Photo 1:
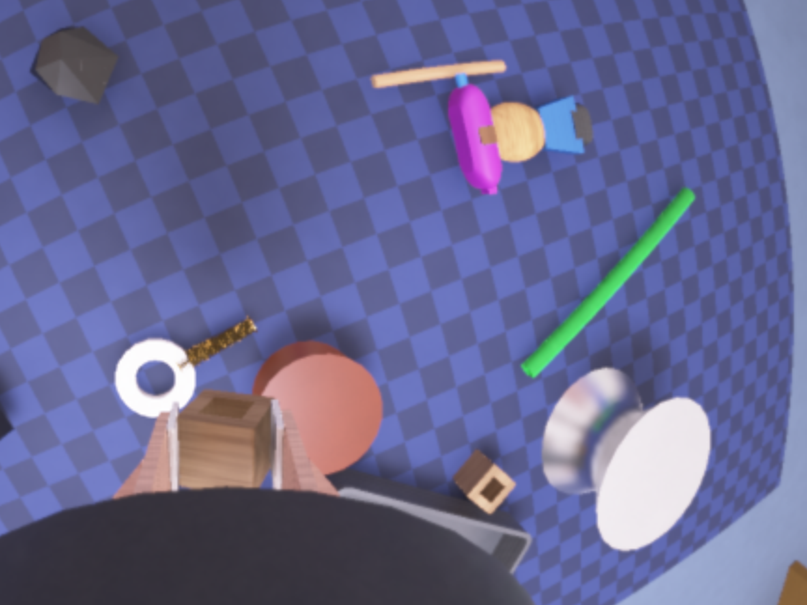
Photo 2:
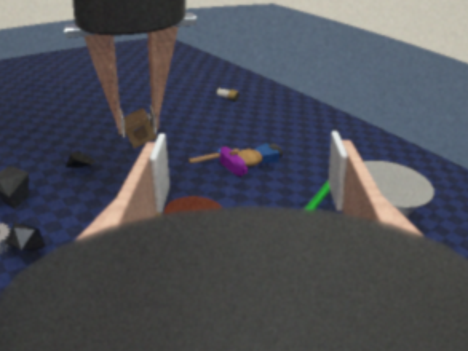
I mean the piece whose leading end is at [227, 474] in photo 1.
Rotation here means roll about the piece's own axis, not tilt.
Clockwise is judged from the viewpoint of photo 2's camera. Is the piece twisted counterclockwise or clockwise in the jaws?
counterclockwise

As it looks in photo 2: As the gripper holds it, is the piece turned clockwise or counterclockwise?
counterclockwise

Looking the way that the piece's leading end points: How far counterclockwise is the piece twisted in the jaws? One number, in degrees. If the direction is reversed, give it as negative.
-20

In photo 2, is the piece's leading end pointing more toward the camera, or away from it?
toward

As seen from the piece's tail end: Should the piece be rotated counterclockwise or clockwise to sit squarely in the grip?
counterclockwise
